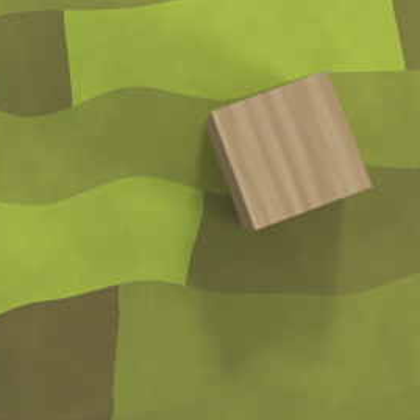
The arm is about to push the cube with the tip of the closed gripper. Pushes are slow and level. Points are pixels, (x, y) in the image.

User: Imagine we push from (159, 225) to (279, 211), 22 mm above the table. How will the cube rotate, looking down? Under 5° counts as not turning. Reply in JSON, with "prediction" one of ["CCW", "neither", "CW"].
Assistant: {"prediction": "CCW"}
